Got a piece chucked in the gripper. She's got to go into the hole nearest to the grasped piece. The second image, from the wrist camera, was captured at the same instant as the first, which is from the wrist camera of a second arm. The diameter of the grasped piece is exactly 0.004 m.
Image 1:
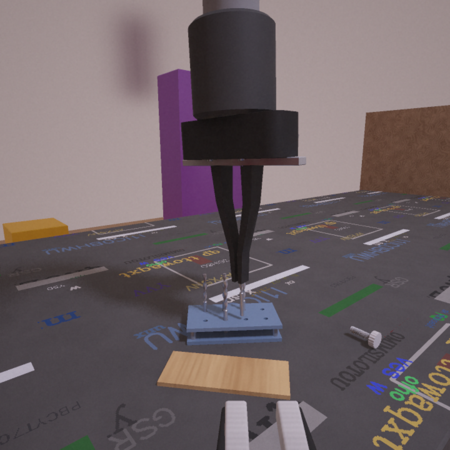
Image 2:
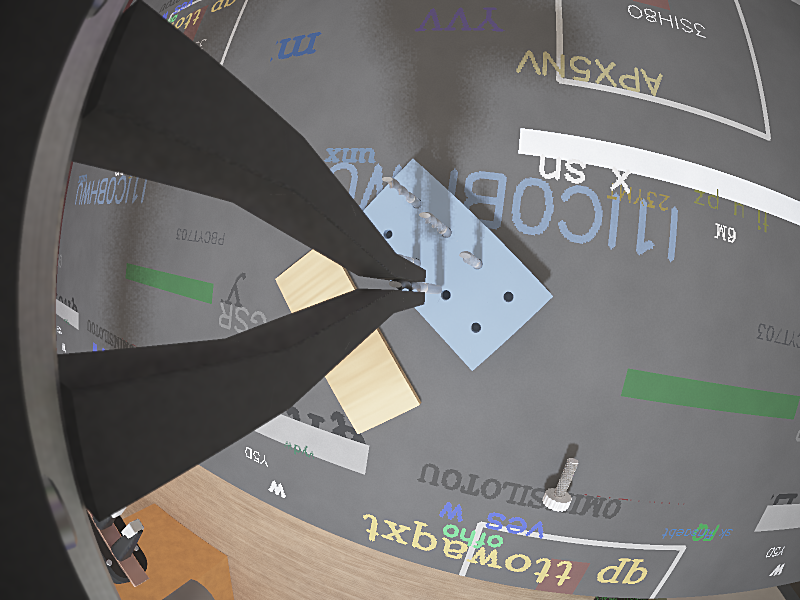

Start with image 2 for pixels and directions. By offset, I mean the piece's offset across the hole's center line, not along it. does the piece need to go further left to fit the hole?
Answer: no
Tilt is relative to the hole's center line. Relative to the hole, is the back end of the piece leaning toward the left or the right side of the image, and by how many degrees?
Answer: Toward the left side, 2 degrees
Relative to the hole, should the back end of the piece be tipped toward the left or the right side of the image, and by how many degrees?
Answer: Toward the right side, 2 degrees
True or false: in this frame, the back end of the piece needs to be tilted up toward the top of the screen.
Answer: False
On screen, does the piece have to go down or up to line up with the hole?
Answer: Down
